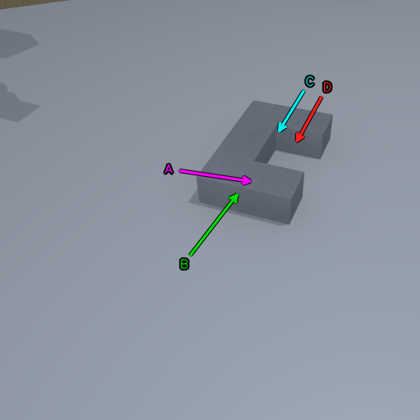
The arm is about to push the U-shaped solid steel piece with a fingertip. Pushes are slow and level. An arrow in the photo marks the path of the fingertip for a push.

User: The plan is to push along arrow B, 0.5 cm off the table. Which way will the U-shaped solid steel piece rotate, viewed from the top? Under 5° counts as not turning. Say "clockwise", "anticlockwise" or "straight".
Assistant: straight
